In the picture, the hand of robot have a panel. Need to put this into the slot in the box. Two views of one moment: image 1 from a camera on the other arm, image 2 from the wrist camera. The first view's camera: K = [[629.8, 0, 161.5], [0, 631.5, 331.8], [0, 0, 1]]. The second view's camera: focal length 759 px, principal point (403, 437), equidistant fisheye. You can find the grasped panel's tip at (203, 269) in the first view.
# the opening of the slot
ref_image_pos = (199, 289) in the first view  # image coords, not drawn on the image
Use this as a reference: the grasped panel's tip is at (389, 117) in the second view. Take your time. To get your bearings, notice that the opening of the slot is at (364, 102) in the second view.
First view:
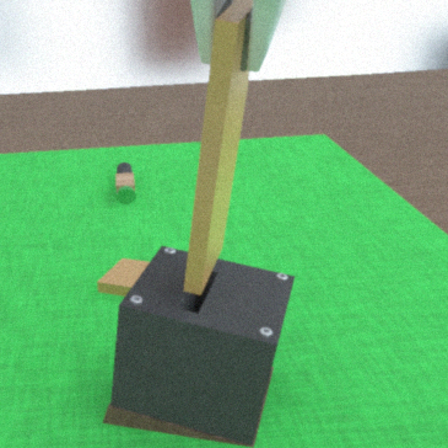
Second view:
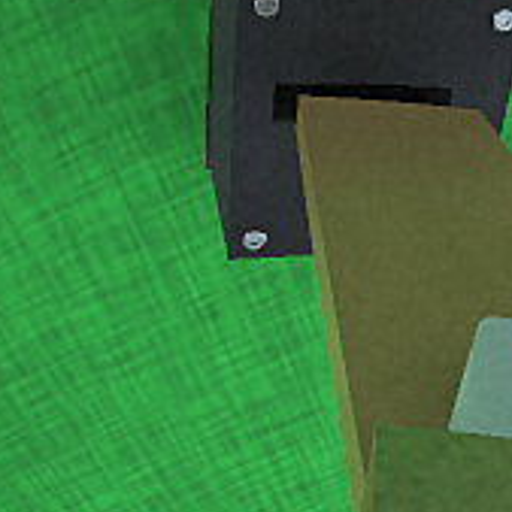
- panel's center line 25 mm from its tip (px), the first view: (211, 216)
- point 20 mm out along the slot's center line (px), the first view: (206, 246)
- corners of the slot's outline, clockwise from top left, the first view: (200, 268), (218, 272), (198, 313), (178, 308)
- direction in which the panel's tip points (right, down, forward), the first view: [-0.07, 0.76, 0.65]
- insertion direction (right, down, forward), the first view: [-0.11, 0.83, 0.55]
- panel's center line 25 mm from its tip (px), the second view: (411, 168)
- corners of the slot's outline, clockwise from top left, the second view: (275, 83), (452, 88), (446, 123), (272, 121)
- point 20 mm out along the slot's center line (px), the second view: (391, 139)
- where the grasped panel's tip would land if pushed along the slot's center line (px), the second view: (378, 103)
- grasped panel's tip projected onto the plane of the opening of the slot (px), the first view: (200, 286)
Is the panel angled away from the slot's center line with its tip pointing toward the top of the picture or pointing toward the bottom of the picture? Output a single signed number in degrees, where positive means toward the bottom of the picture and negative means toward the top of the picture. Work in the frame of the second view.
1.1
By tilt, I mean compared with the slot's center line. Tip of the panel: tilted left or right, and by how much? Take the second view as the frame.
Right by 7.0°
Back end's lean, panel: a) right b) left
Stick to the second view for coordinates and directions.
b
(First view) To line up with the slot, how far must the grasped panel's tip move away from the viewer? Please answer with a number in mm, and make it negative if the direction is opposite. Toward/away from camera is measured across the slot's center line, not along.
-3
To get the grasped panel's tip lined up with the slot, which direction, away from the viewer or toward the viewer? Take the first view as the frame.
toward
